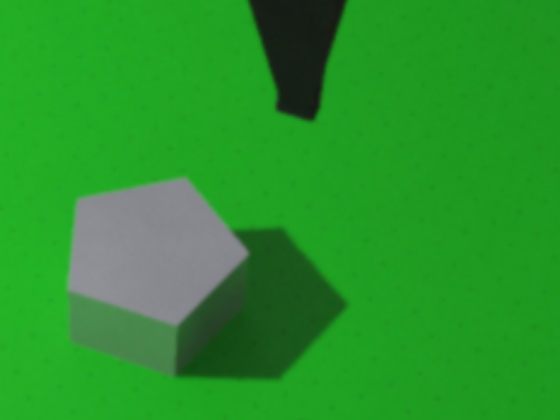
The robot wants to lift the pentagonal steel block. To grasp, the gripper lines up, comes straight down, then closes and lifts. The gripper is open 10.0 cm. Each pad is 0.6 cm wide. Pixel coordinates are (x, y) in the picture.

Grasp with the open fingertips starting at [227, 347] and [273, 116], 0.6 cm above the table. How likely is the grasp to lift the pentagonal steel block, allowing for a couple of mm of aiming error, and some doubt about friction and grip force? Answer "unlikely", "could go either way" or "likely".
unlikely
